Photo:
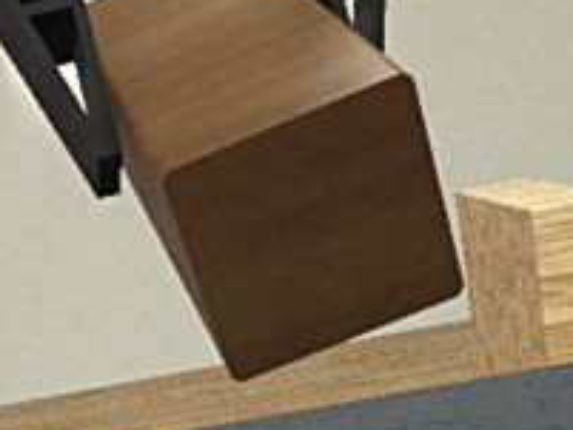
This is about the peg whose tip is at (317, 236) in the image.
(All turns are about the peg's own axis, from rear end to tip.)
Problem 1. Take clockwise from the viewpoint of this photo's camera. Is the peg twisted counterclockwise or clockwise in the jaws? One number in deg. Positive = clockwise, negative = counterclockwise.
-11

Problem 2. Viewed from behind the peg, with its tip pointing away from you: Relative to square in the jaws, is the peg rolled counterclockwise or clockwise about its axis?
clockwise

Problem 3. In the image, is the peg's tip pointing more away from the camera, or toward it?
toward

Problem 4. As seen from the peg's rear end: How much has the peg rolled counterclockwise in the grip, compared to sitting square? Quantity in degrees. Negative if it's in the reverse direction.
-11

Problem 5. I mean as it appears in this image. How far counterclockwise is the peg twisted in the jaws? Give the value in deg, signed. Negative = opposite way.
11
